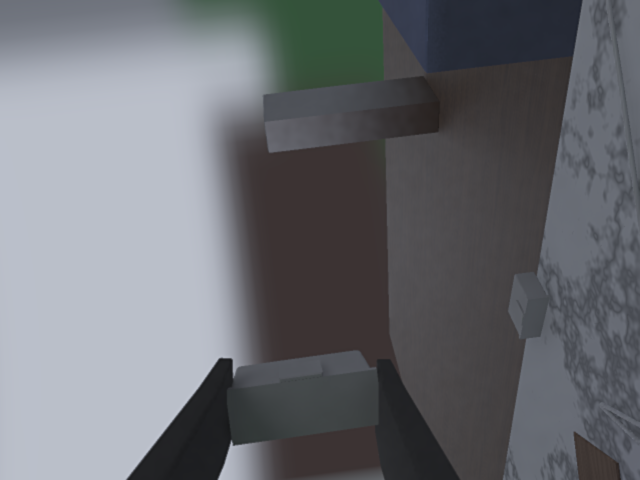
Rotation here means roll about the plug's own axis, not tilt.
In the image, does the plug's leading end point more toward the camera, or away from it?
Away
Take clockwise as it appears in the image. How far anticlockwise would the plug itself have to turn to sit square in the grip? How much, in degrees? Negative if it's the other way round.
-7
